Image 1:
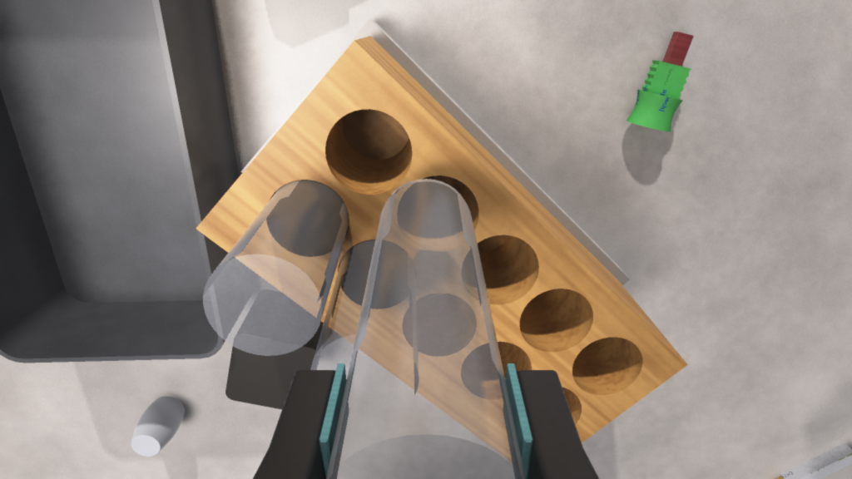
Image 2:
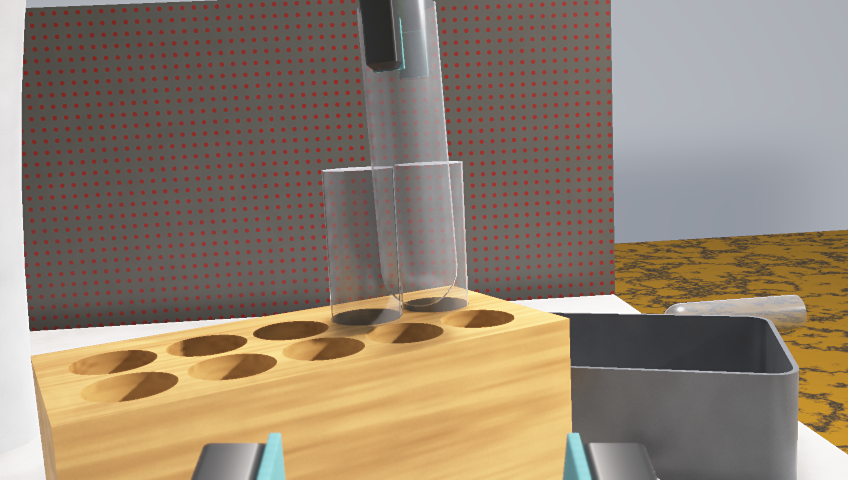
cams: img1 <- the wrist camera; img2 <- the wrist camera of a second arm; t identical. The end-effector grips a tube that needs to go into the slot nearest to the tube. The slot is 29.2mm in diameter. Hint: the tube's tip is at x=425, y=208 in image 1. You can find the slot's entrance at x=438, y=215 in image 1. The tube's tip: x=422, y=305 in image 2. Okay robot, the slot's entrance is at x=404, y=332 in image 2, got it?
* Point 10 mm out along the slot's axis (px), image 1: x=439, y=225
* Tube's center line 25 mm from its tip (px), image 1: x=425, y=241
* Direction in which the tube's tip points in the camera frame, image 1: [0.00, -0.44, 0.90]
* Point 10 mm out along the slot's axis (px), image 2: x=403, y=306
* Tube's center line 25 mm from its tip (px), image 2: x=416, y=239
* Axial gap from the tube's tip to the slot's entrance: 9.5 mm
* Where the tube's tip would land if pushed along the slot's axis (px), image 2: x=423, y=329
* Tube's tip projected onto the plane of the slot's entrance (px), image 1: x=425, y=199
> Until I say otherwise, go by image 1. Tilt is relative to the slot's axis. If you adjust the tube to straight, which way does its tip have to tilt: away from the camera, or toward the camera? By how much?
Away from the camera, 2.5 degrees
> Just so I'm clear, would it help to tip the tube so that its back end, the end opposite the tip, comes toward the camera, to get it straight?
Yes
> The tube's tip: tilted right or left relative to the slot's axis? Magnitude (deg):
2.3° right
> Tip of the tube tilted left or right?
Right
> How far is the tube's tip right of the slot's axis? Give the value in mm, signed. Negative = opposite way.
-3.8
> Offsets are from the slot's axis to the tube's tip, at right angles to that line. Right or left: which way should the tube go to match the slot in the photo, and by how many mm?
Right, 3.8 mm
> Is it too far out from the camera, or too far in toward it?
Too far in toward the camera, 6.6 mm.
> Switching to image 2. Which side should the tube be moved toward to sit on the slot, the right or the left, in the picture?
left
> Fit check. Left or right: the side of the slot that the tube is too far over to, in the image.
Right
